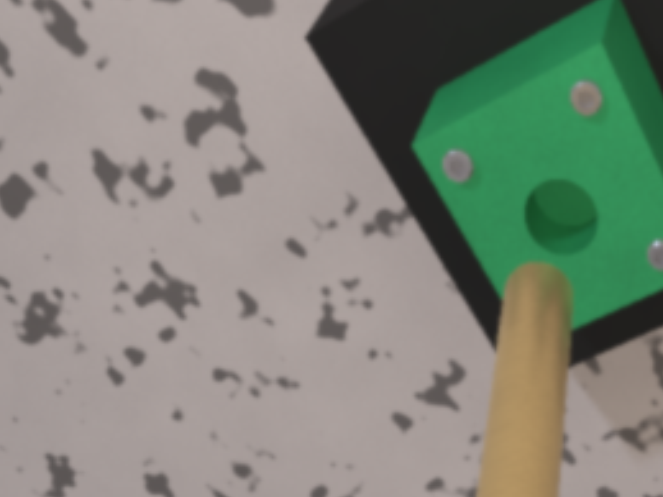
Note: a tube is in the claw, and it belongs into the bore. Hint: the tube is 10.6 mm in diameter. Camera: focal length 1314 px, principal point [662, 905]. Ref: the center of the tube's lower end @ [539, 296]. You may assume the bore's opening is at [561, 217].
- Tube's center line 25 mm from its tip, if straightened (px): [515, 384]
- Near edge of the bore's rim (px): [571, 181]
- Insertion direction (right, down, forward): [0.08, -0.78, 0.62]
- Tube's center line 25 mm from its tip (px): [529, 388]
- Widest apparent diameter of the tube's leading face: 71 px
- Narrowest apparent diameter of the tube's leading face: 65 px
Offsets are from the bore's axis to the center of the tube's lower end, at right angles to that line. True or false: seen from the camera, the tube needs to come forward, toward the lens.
False
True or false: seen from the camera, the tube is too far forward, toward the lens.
True
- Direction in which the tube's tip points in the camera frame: [0.00, -0.80, 0.60]
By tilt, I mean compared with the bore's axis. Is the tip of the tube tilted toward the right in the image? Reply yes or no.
no
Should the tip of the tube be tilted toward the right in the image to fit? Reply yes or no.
yes
